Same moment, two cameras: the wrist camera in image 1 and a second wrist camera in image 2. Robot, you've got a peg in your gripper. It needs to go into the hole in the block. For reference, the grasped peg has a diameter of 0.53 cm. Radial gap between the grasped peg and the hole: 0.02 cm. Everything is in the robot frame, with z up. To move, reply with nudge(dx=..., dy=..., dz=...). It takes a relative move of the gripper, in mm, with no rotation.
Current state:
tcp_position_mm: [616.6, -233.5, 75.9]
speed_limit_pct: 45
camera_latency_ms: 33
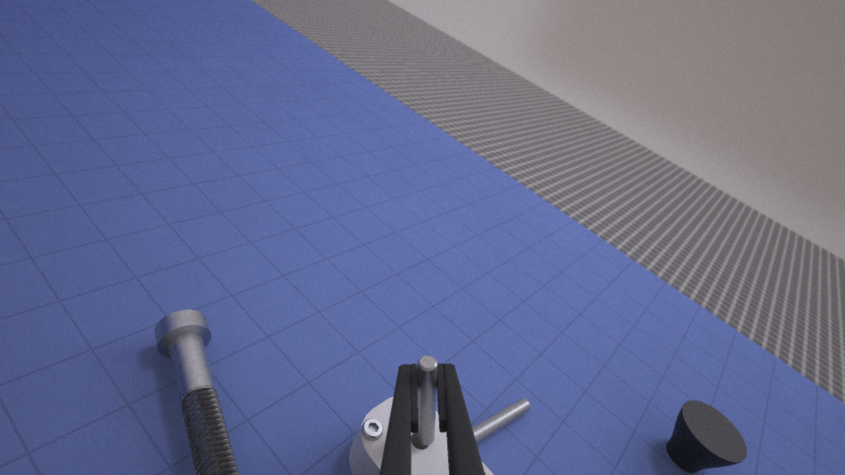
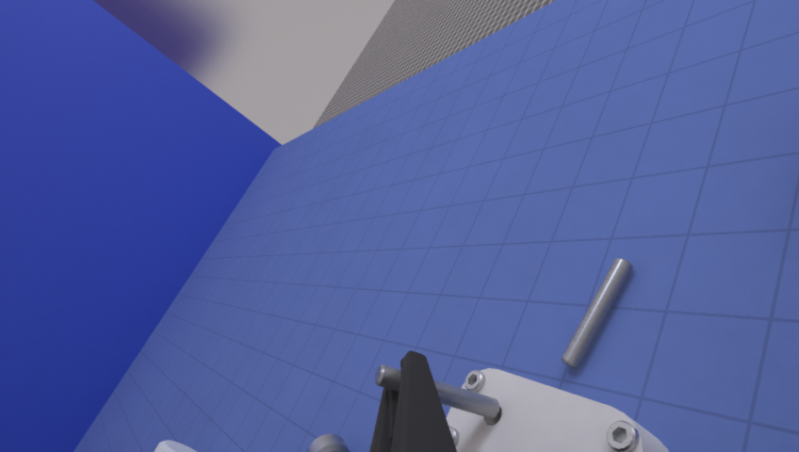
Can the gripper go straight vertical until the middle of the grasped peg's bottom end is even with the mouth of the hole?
nudge(dx=0.0, dy=0.0, dz=-0.8)

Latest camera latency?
33 ms
